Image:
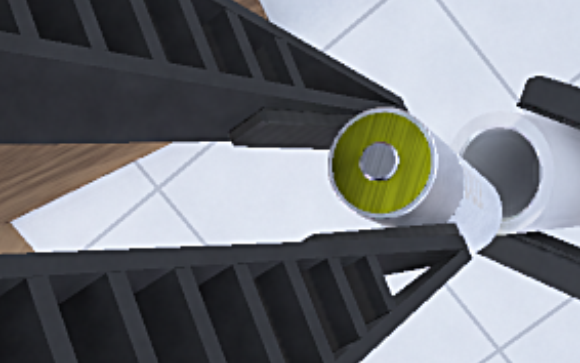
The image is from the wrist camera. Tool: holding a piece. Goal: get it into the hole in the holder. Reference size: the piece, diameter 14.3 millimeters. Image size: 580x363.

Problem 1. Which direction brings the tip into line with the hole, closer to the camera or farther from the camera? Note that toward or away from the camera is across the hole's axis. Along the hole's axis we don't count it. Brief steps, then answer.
Tip at (461, 213), hole at (497, 173)
Gap along the axis ≈ 4.1 mm
Pushed straight in, it lands at (472, 212)
Its miss has a component of 26.4 px farther from the camera
Scale that way ≈ 5.13 px/mm
Offset = 26.4 / 5.13 = 5.1 mm
Answer: Closer
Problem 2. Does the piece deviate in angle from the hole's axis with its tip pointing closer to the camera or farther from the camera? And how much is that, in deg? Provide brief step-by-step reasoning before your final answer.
Tip at (461, 213)
50 mm back along its center line: (381, 162)
If it were straight, that would be at (270, 225)
The difference has a component of 98.2 px closer to the camera
At about 6.34 px/mm, that's 98.2 / 6.34 = 15.5 mm
Its rear end leans asin(15.5 / 50) = 18° that way, so its tip points farther from the camera
Answer: 18° farther
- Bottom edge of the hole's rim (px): (499, 218)
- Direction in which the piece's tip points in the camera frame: [0.21, 0.14, 0.97]
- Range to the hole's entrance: 18.4 cm
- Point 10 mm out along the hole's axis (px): (469, 173)
